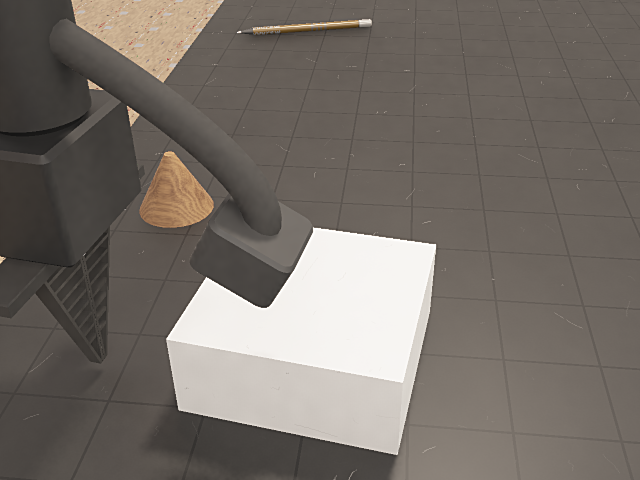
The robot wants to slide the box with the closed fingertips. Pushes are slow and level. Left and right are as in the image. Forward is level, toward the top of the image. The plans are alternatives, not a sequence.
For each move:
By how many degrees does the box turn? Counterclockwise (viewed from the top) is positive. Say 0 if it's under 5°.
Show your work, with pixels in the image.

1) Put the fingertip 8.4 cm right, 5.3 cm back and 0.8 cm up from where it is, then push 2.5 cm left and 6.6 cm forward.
Center of mass: [312, 323]
Path: [269, 433] to [226, 325]
Looking along the push, its line passes 3.7 cm left of the center of mass.
Pushing on the left turns it clockwise.
Answer: -39

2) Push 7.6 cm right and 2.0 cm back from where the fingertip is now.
Center of mass: [312, 323]
Path: [98, 358] to [256, 388]
Looking along the push, its line passes 3.2 cm right of the center of mass.
Pushing on the right turns it counterclockwise.
Answer: 13

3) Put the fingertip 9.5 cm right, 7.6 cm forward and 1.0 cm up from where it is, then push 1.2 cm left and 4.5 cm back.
Center of mass: [312, 323]
Path: [302, 245] to [276, 298]
Looking along the push, its line passes 2.4 cm right of the center of mass.
Pushing on the right turns it counterclockwise.
Answer: 18

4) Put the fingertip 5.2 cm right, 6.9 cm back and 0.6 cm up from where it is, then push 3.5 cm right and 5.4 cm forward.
Center of mass: [312, 323]
Path: [184, 470] to [281, 370]
The line of the push goes through the center of mass.
That leaves almost no lever to turn it.
Answer: 0

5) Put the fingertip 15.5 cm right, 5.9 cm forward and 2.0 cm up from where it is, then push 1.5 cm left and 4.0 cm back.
Center of mass: [312, 323]
Path: [418, 247] to [395, 295]
Looking along the push, its line passes 3.2 cm left of the center of mass.
Pushing on the left turns it clockwise.
Answer: -16

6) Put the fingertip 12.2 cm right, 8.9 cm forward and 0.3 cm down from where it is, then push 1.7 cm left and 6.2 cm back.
Center of mass: [312, 323]
Path: [352, 250] to [323, 323]
Looking along the push, its line passes 0.1 cm right of the center of mass.
That leaves almost no lever to turn it.
Answer: 0

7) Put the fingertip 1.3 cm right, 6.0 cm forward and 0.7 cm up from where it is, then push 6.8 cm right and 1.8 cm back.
Center of mass: [312, 323]
Path: [148, 269] to [274, 289]
Looking along the push, its line passes 2.9 cm left of the center of mass.
Pushing on the left turns it clockwise.
Answer: -8

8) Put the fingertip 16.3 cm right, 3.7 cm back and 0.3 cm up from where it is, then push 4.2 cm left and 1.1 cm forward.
Center of mass: [312, 323]
Path: [458, 410] to [357, 391]
Looking along the push, its line passes 2.6 cm left of the center of mass.
Pushing on the left turns it clockwise.
Answer: -6
